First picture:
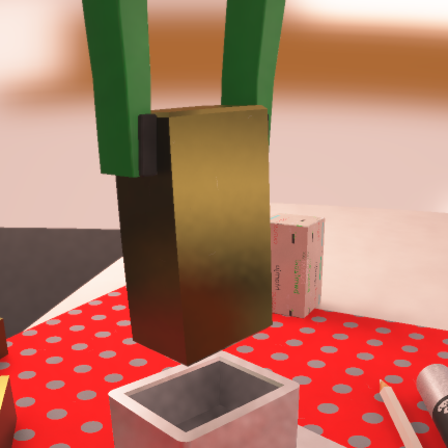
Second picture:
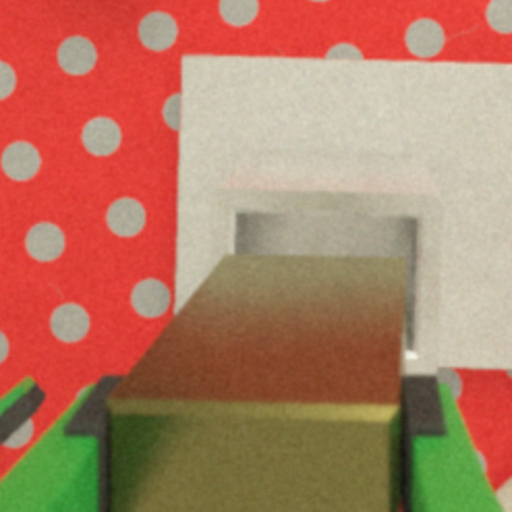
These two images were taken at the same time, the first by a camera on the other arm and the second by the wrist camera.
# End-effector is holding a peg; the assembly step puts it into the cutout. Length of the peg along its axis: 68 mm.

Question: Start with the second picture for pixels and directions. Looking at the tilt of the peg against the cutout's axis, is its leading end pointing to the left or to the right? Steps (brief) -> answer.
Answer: Leading end at (316,317)
50 mm back along its center line: (273,441)
If it were straight, that would be at (295,443)
The difference has a component of 21.8 px to the left
At about 7.26 px/mm, that's 21.8 / 7.26 = 3.0 mm
Its tail end leans asin(3.0 / 50) = 3° that way, so its leading end points to the right
Final answer: Right
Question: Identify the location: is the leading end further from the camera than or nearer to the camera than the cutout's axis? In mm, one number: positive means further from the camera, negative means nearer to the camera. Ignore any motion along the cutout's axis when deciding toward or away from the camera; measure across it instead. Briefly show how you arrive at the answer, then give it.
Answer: The second picture: leading end at (316,317), cutout at (324,283)
The first picture: leading end at (203,336), cutout at (204,389)
Let g be the gap along the axis, d the offset away from the second picture's camera, and s the offset to the right in the second picture
s ≈ -0.5 mm
In the second picture it looks 6.6 mm out along the axis: 0.3 g + 0.95 d = 6.6
In the first picture it looks 16.2 mm out along the axis: 0.88 g - 0.39 d + 0.25 s = 16.2
Solving: g = 19.0 mm, d = 1.0 mm
Final answer: 1.0
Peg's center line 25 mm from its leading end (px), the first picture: (198,257)
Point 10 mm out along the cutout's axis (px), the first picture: (203,361)
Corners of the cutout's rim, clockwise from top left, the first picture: (127,393), (219,357), (280,385), (186,429)
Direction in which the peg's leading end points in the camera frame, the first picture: [0.03, 0.93, 0.36]
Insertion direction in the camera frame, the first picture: [-0.02, 0.95, 0.32]
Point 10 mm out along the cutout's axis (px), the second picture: (321,298)
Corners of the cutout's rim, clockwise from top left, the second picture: (234,213), (417,218), (413,353), (230,348)
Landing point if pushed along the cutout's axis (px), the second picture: (321,287)
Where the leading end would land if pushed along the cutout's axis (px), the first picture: (205,391)
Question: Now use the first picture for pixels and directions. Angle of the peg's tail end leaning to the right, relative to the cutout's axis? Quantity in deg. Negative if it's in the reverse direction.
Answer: -3
